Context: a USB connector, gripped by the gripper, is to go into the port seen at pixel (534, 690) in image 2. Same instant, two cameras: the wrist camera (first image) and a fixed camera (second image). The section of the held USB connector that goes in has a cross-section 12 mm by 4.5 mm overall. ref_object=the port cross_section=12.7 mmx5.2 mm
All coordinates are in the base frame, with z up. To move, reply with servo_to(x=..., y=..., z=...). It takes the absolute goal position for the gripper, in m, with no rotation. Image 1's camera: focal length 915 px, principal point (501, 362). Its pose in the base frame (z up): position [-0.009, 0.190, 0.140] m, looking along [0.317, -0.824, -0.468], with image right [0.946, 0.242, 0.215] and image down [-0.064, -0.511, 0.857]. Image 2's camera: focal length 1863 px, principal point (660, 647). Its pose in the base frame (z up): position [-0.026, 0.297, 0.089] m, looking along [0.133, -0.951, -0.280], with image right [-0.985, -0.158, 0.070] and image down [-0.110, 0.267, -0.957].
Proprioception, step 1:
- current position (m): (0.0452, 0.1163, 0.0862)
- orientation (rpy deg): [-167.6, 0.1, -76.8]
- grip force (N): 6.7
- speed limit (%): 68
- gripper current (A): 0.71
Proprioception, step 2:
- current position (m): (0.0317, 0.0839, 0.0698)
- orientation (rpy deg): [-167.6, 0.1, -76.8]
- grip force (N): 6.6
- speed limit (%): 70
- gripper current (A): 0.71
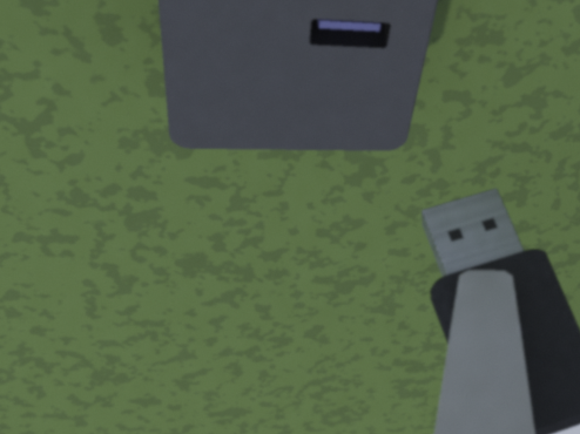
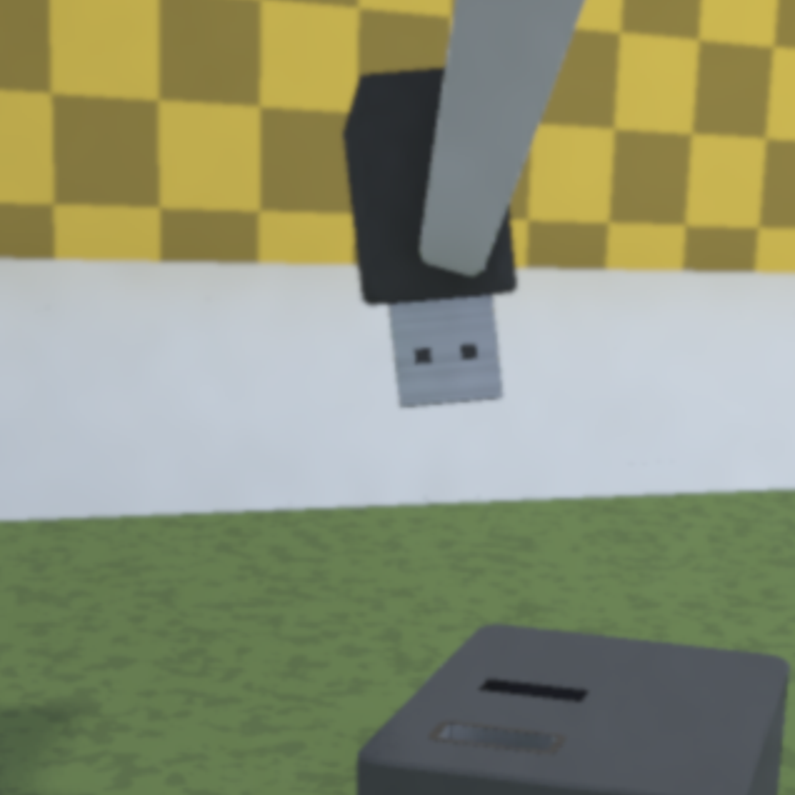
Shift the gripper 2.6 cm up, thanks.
servo_to(x=0.0317, y=0.0839, z=0.0958)
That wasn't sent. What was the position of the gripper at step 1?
(0.0452, 0.1163, 0.0862)
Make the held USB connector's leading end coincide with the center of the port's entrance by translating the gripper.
servo_to(x=0.0195, y=0.0871, z=0.0370)
